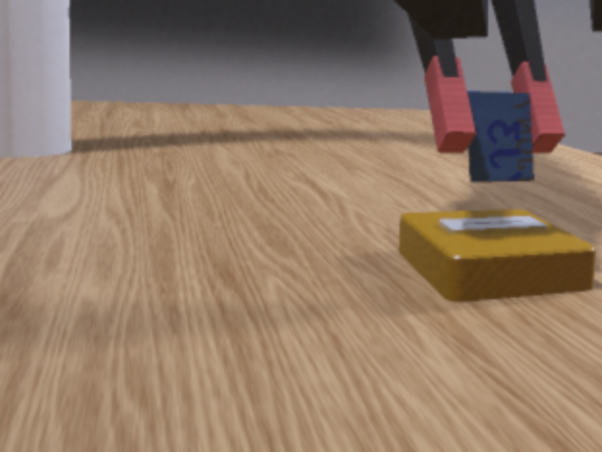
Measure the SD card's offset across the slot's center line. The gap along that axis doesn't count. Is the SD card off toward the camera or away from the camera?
toward the camera
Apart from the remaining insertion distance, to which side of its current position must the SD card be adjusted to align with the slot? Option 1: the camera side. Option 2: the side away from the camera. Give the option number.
2
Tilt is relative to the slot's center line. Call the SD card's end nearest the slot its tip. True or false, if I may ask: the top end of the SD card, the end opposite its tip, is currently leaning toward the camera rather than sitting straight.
False
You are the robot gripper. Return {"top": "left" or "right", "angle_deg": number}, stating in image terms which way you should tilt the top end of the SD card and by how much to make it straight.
{"top": "right", "angle_deg": 6}
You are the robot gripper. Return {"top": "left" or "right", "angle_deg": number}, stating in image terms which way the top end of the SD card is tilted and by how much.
{"top": "left", "angle_deg": 6}
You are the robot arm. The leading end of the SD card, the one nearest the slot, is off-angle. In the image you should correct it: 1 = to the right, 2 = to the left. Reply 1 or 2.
2
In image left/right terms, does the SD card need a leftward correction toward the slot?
Yes
